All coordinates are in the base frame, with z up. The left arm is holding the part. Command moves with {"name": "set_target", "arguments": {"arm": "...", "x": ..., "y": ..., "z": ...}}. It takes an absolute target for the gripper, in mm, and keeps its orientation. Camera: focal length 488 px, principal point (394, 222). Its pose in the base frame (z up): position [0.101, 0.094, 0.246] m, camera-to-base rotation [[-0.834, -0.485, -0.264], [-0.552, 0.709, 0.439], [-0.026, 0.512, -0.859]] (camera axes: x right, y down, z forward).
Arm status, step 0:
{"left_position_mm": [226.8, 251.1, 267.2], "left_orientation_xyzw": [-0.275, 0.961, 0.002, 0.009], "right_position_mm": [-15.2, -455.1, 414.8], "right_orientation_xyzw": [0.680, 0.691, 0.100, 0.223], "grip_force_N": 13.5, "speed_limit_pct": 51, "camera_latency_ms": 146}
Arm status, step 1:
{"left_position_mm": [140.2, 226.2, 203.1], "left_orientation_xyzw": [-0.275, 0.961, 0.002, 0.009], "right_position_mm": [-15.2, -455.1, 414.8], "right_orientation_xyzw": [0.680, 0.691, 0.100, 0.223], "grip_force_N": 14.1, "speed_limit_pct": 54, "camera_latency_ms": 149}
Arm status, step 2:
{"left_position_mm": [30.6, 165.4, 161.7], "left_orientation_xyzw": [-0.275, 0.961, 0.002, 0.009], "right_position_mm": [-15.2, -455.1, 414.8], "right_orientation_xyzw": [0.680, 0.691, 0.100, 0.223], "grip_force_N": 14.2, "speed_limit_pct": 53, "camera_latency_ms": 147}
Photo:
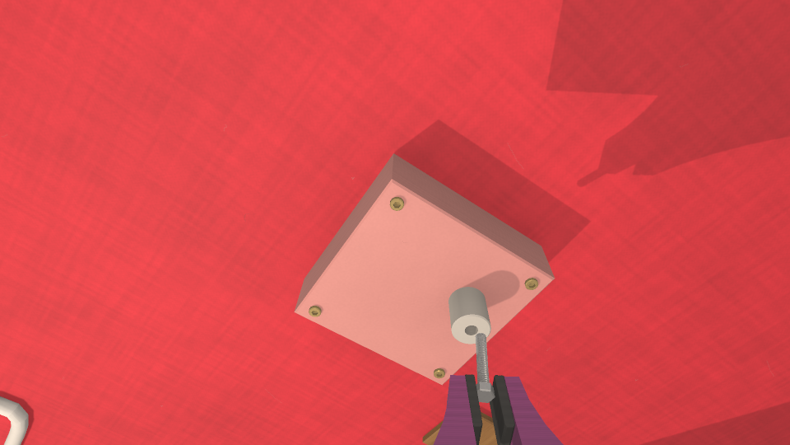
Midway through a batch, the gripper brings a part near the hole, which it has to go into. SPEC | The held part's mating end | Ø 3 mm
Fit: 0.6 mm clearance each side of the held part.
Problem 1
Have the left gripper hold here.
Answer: {"name": "set_target", "arguments": {"arm": "left", "x": 30.6, "y": 165.4, "z": 161.7}}

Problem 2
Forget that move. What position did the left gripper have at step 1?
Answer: [140.2, 226.2, 203.1]

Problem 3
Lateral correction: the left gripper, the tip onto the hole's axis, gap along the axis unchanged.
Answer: {"name": "set_target", "arguments": {"arm": "left", "x": 25.7, "y": 173.7, "z": 161.7}}
